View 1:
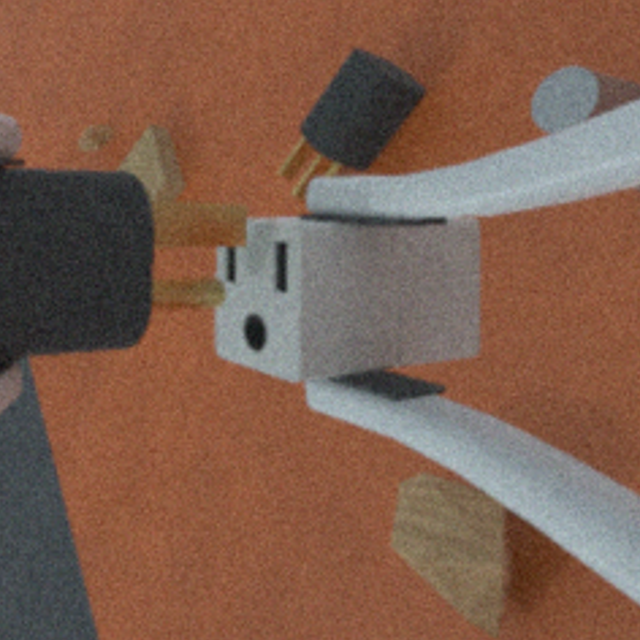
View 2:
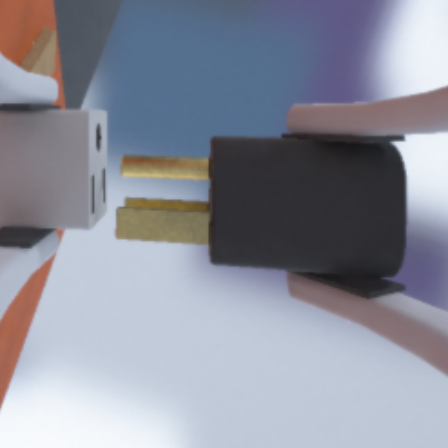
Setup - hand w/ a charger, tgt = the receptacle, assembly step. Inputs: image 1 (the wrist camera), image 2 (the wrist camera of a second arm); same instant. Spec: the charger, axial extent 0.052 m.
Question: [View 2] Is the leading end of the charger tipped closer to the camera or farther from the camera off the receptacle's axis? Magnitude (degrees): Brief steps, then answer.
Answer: If it were straight, the charger would be seen about 82° from end-on
It's seen about 82° from end-on
Its back end leans 82 - 82 = 0°
So: 0°
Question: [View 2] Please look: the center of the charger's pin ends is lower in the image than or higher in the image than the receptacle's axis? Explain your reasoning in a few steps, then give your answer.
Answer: Leading end at (120, 193), receptacle at (98, 165)
Gap along the axis ≈ 4.2 mm
Pushed straight in, it lands at (101, 192)
Its miss has a component of 27.0 px down in the image
Scale that way ≈ 4.71 px/mm
Offset = 27.0 / 4.71 = 5.7 mm
So: lower
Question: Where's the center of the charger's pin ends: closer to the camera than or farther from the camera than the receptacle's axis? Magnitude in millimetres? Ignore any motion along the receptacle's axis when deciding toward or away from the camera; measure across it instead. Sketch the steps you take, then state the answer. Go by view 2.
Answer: View 2: leading end at (120, 193), receptacle at (98, 165)
View 1: leading end at (220, 255), receptacle at (255, 295)
Let g be the gap along the axis, d the offset away from view 2's camera, and s the offset downward in view 2
s ≈ 5.7 mm
In view 2 it looks 4.8 mm out along the axis: 0.98 g + 0.18 d = 4.8
In view 1 it looks 4.7 mm out along the axis: 0.79 g + 0.58 d - 0.18 s = 4.7
Solving: g = 4.1 mm, d = 4.3 mm
So: farther, 4.3 mm
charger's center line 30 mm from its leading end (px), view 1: (46, 259)
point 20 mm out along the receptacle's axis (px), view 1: (145, 304)
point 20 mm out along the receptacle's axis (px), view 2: (195, 166)
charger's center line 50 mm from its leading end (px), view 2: (371, 205)
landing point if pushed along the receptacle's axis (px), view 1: (241, 254)
